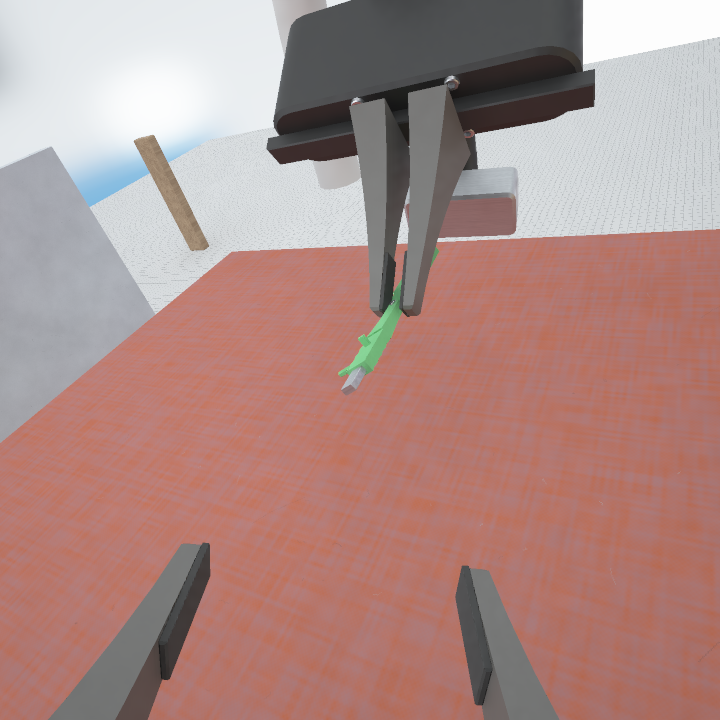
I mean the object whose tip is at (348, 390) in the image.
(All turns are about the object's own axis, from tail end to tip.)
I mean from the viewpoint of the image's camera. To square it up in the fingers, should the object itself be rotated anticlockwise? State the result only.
No
